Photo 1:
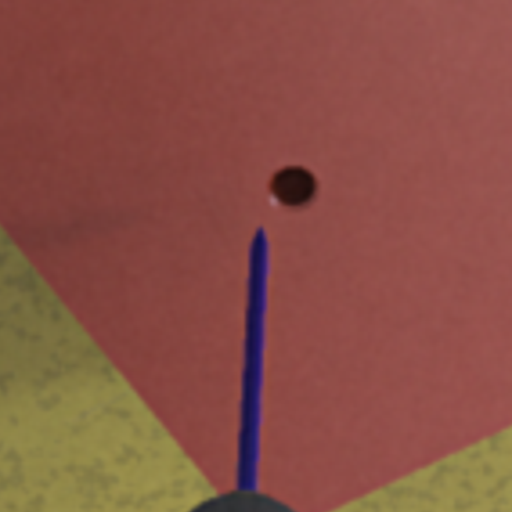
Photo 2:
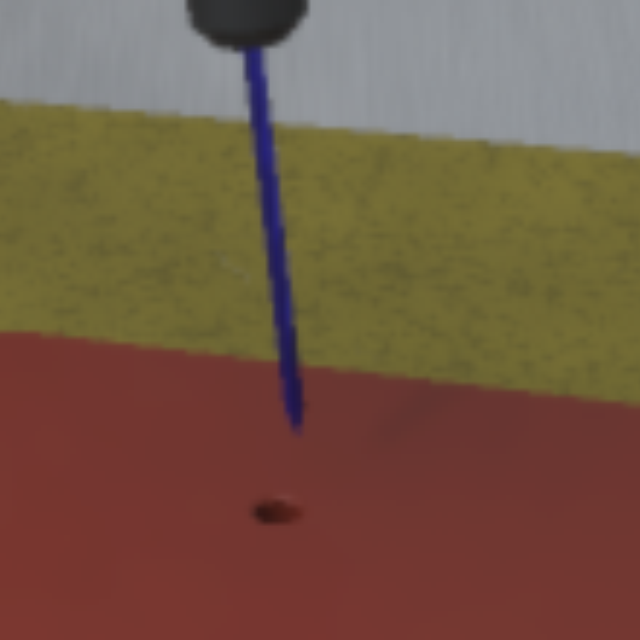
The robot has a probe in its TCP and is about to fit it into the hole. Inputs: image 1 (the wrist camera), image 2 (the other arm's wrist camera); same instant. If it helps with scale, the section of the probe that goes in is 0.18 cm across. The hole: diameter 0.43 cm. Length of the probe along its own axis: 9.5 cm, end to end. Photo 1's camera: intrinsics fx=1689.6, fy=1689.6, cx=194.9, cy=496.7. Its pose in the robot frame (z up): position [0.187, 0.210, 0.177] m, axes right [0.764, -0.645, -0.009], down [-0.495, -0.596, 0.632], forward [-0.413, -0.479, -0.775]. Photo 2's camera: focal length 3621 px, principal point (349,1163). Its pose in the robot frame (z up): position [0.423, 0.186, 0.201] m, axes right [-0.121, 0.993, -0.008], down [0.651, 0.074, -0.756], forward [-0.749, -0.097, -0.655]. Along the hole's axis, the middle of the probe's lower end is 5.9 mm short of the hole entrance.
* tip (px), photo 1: (260,226)
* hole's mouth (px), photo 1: (293,189)
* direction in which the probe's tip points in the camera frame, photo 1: [0.06, -0.77, 0.63]
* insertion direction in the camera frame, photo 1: [0.01, -0.63, 0.77]
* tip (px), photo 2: (297,436)
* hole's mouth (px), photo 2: (277,509)
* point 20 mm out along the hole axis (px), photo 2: (272,307)
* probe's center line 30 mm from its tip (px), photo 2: (258,99)
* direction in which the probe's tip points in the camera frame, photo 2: [0.10, 0.86, 0.50]
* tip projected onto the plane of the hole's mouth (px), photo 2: (298,494)
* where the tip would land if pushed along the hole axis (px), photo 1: (259,195)
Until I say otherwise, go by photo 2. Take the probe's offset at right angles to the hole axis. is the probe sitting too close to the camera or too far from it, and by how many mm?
too far from the camera, 2.7 mm
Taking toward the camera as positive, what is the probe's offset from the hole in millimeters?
-2.7 mm
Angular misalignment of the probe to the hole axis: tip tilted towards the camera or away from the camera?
towards
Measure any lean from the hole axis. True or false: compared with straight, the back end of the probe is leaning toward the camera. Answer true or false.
false
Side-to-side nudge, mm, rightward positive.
-2.0 mm
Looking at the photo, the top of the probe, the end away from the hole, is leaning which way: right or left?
left
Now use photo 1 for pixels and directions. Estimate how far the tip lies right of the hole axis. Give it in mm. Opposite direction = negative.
-3.3
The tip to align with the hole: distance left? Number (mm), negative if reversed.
-3.3
